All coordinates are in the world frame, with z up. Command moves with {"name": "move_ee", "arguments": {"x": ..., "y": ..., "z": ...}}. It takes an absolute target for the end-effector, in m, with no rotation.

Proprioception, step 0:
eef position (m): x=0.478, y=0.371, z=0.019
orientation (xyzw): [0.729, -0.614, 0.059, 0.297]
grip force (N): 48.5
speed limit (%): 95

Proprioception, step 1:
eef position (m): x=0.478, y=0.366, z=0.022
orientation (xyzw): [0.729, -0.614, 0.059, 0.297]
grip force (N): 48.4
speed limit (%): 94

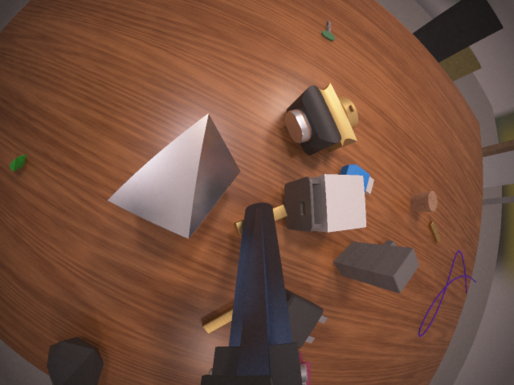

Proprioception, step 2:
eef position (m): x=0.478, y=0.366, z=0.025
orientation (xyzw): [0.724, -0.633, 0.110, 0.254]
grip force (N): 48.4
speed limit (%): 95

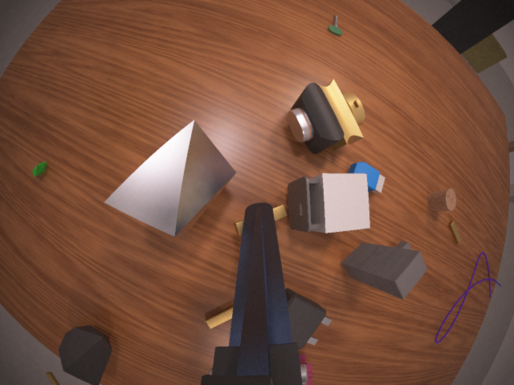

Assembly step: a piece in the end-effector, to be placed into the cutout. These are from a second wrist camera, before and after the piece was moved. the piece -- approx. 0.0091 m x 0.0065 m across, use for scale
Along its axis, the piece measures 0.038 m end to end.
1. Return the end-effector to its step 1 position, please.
{"name": "move_ee", "arguments": {"x": 0.478, "y": 0.366, "z": 0.022}}
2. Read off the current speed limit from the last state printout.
95%
